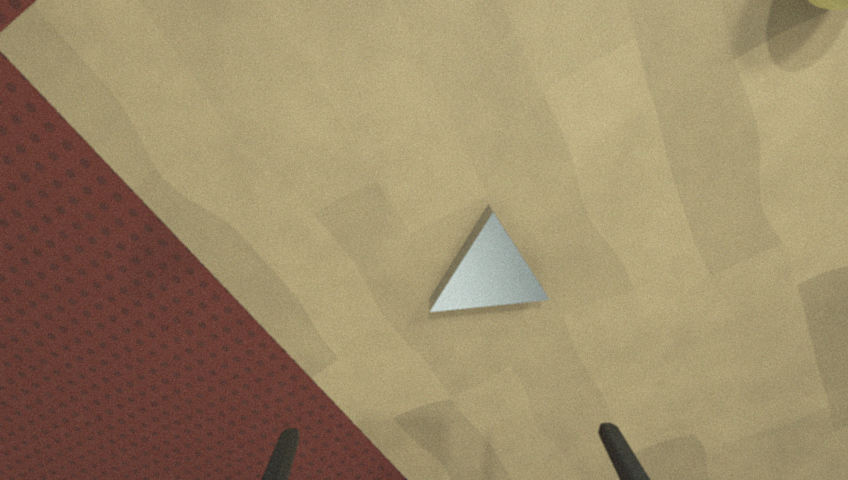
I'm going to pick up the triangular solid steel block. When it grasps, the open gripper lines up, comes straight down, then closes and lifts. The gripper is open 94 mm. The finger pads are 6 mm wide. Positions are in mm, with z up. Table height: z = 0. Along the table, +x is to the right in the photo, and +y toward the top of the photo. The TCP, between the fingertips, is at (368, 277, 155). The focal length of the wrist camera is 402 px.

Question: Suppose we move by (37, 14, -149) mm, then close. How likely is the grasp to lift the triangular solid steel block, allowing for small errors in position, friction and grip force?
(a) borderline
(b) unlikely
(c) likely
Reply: a

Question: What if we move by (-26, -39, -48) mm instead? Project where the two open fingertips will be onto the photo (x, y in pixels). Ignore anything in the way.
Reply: (280, 405) and (485, 401)

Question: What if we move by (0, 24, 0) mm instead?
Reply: (288, 375) and (613, 370)
